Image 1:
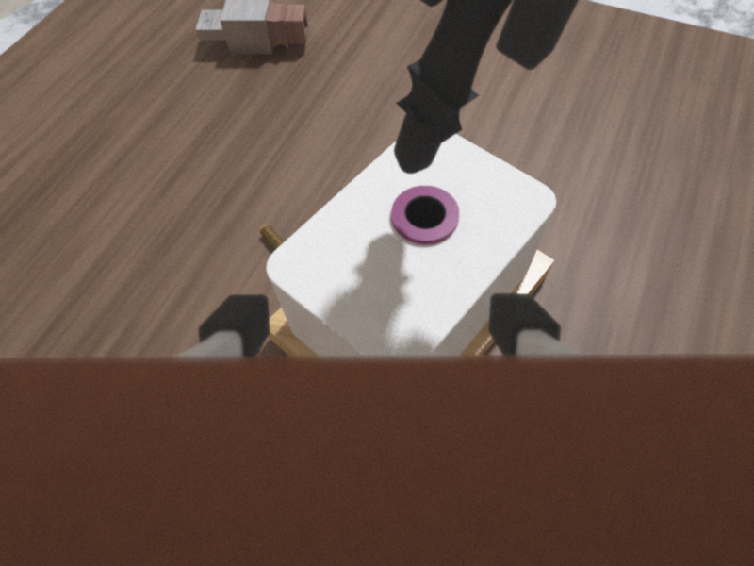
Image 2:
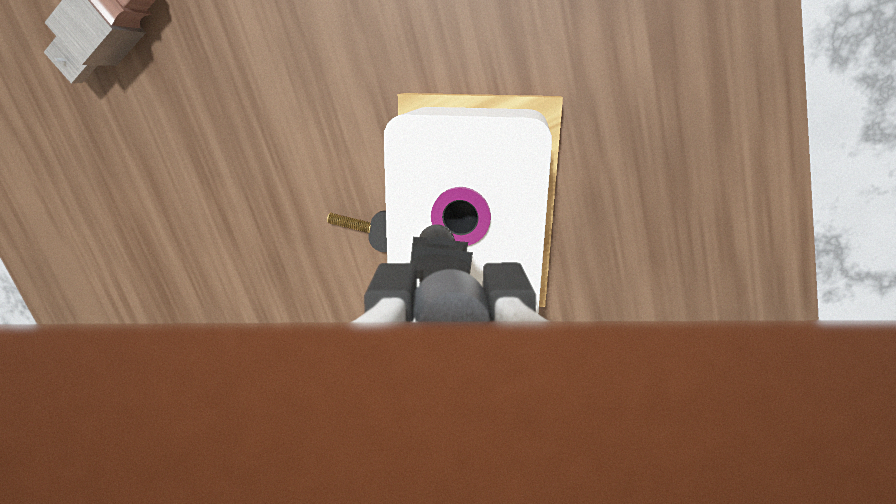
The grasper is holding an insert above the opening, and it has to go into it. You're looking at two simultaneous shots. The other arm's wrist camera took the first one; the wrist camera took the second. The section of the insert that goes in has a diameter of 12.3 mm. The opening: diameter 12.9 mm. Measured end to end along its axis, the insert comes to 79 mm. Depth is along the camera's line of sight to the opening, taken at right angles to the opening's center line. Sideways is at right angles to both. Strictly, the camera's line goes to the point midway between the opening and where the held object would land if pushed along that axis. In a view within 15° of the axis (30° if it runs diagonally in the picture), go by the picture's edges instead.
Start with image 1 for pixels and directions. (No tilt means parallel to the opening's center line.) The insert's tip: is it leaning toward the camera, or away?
away
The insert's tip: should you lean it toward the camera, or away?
toward
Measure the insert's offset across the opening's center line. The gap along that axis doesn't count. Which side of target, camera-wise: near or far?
Far.
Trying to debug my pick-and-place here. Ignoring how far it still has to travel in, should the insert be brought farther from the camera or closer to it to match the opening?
Closer
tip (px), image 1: (409, 165)
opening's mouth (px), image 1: (425, 212)
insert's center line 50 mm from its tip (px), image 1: (465, 25)
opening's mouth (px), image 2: (460, 217)
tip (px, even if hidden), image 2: (435, 238)
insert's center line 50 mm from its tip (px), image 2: (444, 282)
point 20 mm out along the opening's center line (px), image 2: (452, 233)
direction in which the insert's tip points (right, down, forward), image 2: [-0.07, -0.25, 0.97]
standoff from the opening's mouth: 20.6 mm
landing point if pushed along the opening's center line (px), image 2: (445, 222)
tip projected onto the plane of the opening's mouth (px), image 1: (407, 206)
